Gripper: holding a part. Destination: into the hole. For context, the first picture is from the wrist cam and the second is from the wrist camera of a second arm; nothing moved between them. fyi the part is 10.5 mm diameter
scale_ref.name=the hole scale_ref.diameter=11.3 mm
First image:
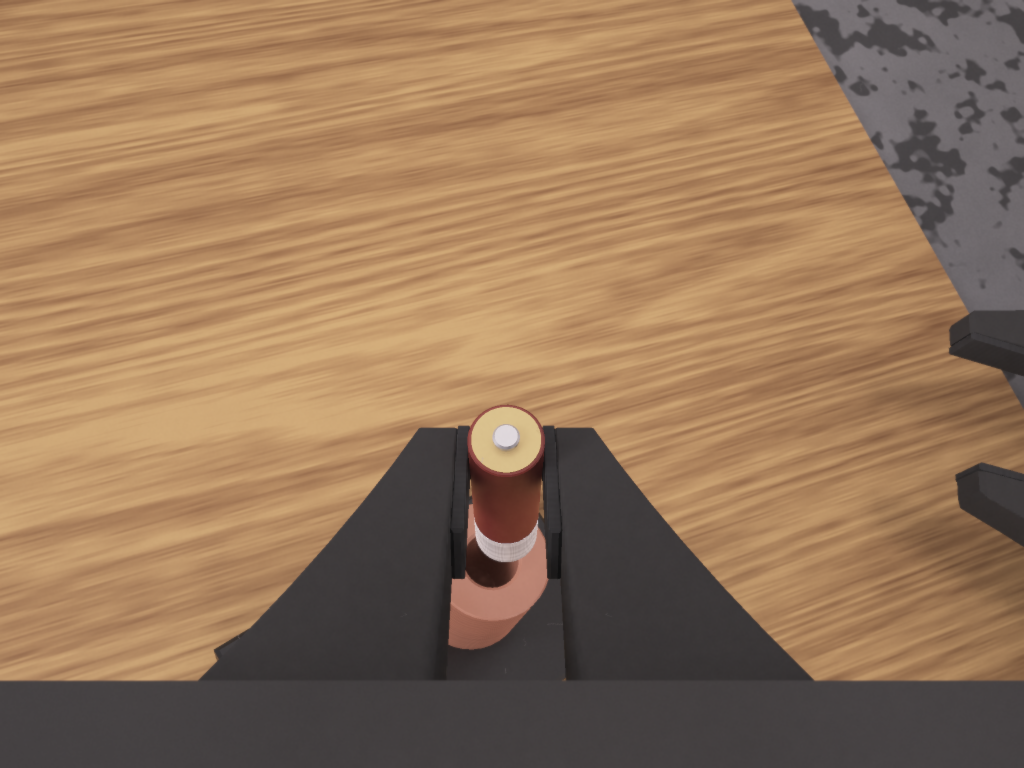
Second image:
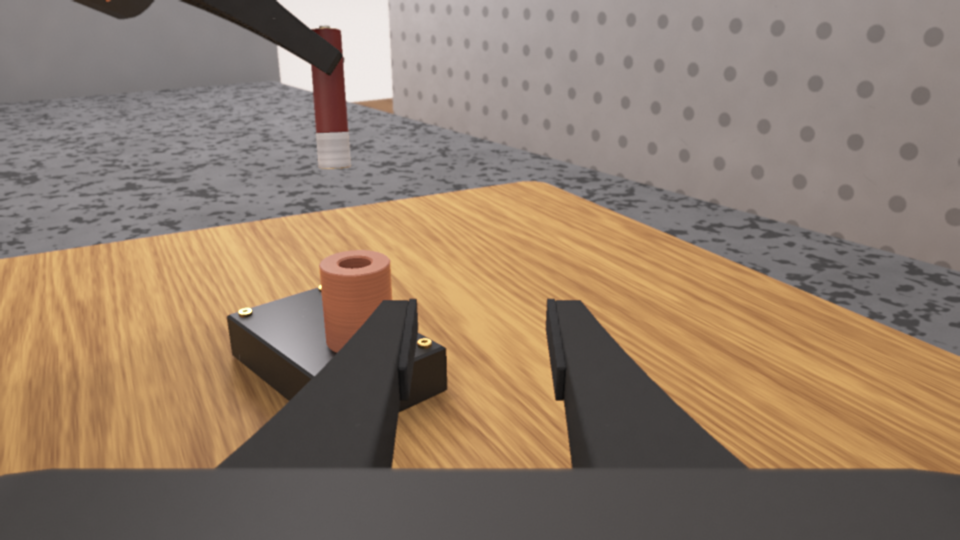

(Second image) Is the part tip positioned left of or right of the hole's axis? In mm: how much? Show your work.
Tip at (334, 167), hole at (354, 262)
Gap along the axis ≈ 32.6 mm
Pushed straight in, it lands at (342, 259)
Its miss has a component of 12.4 px left
Scale that way ≈ 2.93 px/mm
Offset = 12.4 / 2.93 = 4.2 mm
=> Left, 4.2 mm
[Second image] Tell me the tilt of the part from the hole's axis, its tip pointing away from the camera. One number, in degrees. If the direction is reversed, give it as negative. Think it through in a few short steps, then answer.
If it were straight, the part would be seen about 76° from end-on
It's seen about 87° from end-on
Its back end leans 87 - 76 = 11° away from the camera, so its tip points toward the camera
=> -11
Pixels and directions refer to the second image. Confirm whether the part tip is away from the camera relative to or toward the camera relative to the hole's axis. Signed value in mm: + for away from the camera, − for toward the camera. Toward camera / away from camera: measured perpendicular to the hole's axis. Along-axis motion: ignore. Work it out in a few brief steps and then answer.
The second image: tip at (334, 167), hole at (354, 262)
The first image: tip at (506, 532), hole at (491, 559)
Let g be the gap along the axis, d the offset away from the second image's camera, and s the offset to the right in the second image
s ≈ -4.2 mm
In the second image it looks 31.6 mm out along the axis: 0.93 g + 0.36 d = 31.6
In the first image it looks -0.3 mm across the axis (right is positive): -0.82 d - 0.57 s = -0.3
Solving: g = 32.7 mm, d = 3.3 mm
=> 3.3
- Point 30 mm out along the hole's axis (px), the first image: (520, 513)
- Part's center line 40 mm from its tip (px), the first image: (506, 449)
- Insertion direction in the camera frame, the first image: [-0.18, 0.41, 0.89]
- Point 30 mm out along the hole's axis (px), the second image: (348, 177)
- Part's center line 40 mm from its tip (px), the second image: (325, 42)
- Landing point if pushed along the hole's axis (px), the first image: (476, 580)
